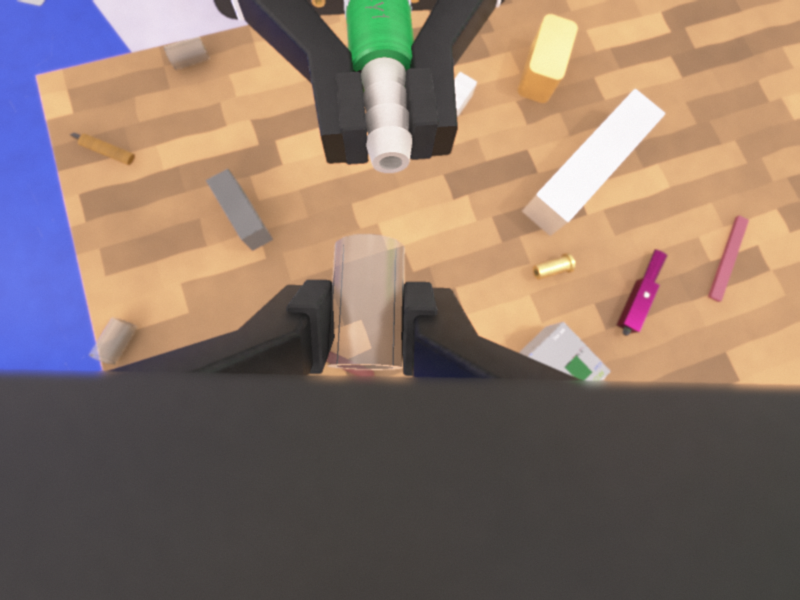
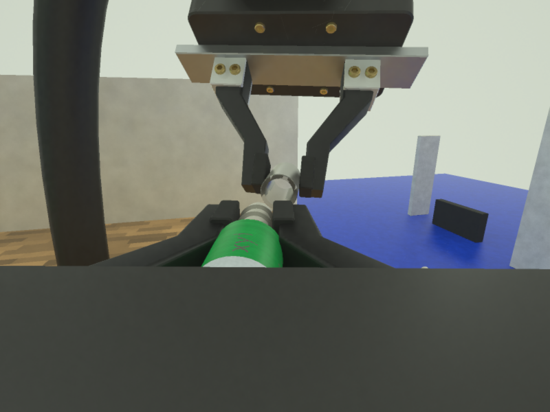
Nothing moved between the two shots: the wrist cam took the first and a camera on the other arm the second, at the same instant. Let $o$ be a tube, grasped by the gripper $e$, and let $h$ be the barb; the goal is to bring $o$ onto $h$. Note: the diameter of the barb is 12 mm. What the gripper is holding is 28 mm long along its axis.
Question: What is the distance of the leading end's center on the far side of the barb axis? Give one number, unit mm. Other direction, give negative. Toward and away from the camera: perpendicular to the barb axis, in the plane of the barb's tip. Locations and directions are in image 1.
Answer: -1.7
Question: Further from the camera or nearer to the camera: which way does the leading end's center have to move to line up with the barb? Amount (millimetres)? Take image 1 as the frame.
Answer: 1.7 mm further
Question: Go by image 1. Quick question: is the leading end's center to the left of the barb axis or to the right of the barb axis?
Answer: Left
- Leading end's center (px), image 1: (369, 247)
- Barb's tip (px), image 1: (390, 163)
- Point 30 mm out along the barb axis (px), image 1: (400, 277)
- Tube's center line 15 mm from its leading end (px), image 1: (367, 310)
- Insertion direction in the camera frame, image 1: [-0.08, -0.97, 0.23]
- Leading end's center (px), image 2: (278, 192)
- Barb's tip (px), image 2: (258, 214)
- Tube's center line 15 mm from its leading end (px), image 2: (282, 183)
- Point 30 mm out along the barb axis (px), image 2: (265, 191)
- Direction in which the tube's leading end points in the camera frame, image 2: [-0.14, 0.33, -0.93]
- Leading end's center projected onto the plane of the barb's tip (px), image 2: (277, 210)
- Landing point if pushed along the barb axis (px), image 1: (364, 160)
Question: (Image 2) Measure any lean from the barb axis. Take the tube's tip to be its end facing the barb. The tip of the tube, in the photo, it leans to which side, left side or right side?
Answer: left
